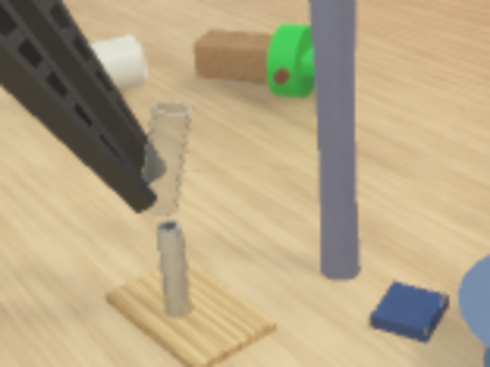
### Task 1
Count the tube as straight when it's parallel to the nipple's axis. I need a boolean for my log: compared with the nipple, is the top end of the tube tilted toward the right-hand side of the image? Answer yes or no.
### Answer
yes

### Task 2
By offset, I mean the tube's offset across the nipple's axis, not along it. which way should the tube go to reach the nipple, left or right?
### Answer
right

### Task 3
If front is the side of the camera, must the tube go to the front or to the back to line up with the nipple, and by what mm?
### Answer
To the front, 3 mm.

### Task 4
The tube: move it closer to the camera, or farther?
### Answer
Closer

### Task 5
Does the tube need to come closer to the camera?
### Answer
Yes.
